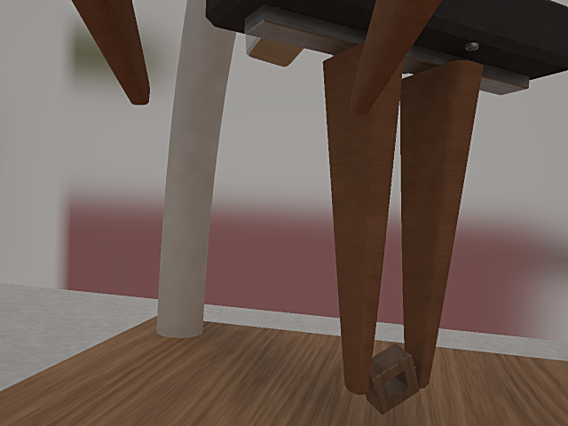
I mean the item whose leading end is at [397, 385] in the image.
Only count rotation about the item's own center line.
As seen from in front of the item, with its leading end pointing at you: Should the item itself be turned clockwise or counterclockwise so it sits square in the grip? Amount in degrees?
clockwise, 30°
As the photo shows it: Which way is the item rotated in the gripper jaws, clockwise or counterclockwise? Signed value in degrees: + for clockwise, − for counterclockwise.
-30
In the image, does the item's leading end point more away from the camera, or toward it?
toward
